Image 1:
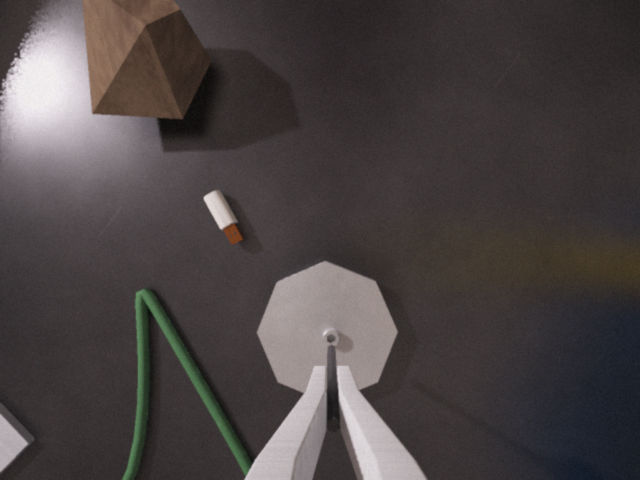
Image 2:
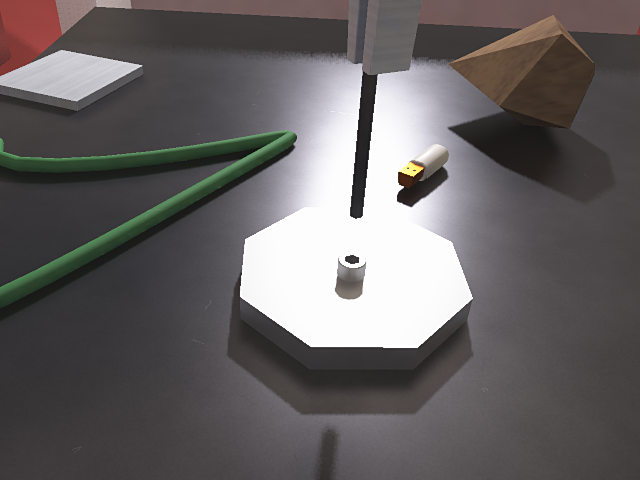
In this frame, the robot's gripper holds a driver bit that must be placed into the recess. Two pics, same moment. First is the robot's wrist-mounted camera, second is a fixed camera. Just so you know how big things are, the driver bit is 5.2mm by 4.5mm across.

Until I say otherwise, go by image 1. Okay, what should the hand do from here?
It's lined up and straight, so slide it straight in.
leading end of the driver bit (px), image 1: (331, 348)
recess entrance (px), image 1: (331, 338)
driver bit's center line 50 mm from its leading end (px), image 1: (332, 386)
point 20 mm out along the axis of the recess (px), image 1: (331, 348)
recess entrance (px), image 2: (352, 259)
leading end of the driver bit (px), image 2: (356, 215)
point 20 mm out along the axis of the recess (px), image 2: (357, 212)
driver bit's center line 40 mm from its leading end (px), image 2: (367, 104)
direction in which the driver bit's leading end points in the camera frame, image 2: [-0.05, 0.81, 0.58]
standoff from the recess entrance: 19.0 mm
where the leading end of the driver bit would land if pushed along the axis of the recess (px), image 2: (351, 259)
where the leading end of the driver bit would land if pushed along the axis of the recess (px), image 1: (331, 339)

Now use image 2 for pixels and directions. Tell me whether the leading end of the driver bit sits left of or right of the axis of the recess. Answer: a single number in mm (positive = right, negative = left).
-0.2

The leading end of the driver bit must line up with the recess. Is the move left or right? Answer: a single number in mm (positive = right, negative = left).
0.2

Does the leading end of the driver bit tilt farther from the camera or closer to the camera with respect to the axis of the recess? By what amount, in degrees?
0°
